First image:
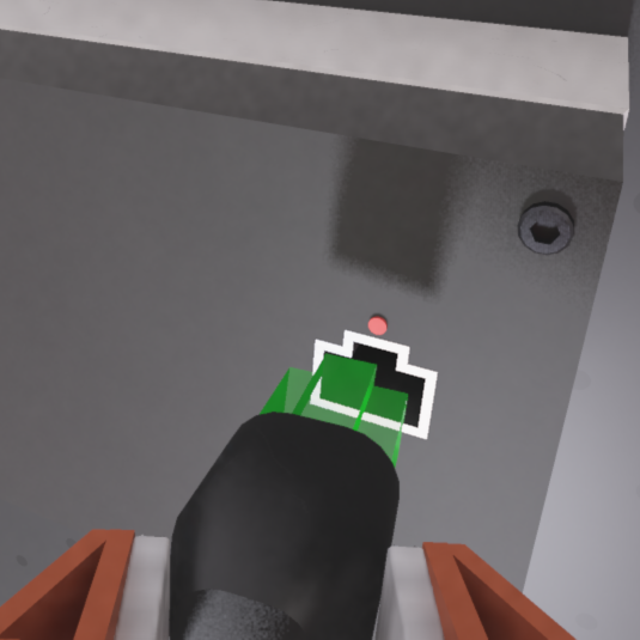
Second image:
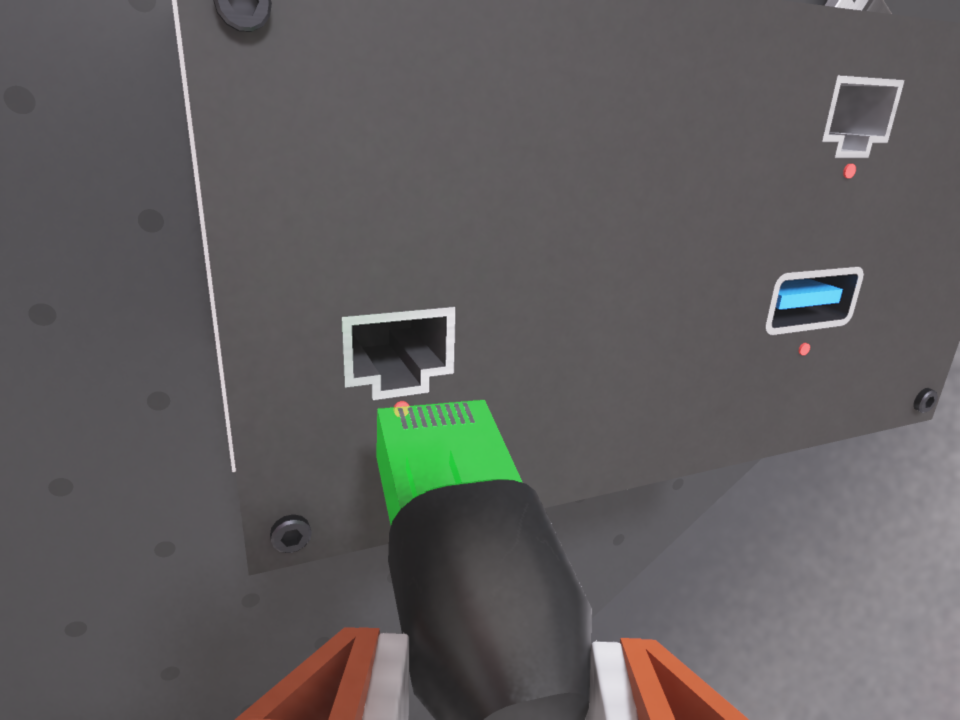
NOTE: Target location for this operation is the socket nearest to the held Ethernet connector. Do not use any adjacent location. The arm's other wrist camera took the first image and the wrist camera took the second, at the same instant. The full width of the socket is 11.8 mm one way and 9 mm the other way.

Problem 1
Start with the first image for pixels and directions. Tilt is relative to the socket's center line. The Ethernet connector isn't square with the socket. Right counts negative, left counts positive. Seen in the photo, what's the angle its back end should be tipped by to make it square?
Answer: 3°
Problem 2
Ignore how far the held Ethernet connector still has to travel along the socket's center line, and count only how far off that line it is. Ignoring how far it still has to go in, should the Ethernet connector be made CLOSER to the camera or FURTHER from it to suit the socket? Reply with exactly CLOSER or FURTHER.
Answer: FURTHER
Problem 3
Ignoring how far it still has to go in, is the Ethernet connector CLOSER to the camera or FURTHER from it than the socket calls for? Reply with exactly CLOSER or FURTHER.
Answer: CLOSER
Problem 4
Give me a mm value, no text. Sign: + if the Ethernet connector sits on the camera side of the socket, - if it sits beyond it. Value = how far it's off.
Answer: 5
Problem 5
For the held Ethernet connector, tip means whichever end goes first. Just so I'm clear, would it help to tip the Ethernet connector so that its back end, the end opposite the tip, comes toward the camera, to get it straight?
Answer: No
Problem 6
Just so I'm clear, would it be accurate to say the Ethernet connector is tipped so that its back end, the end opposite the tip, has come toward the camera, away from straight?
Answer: Yes
